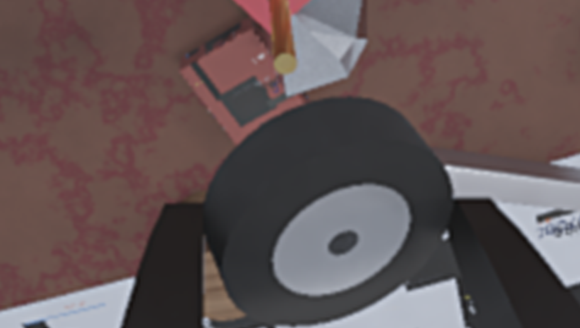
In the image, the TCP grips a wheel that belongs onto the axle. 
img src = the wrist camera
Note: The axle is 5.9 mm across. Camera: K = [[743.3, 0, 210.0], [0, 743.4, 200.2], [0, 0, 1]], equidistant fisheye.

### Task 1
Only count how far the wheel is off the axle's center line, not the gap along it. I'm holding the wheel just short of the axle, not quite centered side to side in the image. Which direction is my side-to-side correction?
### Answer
Leftward.
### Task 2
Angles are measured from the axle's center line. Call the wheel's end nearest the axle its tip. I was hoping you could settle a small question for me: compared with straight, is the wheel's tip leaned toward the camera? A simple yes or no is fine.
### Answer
Yes
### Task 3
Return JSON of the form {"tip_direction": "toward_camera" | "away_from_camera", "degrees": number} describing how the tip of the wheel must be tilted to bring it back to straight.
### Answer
{"tip_direction": "away_from_camera", "degrees": 8}
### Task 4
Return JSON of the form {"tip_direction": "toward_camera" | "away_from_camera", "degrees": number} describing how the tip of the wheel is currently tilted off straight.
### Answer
{"tip_direction": "toward_camera", "degrees": 8}
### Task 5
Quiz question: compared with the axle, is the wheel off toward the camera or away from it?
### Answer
Away from it
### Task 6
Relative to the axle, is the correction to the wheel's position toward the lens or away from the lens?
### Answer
Toward the lens
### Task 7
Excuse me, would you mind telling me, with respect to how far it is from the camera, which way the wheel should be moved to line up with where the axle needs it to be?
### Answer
Nearer the camera
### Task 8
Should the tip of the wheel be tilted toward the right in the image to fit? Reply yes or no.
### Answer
yes
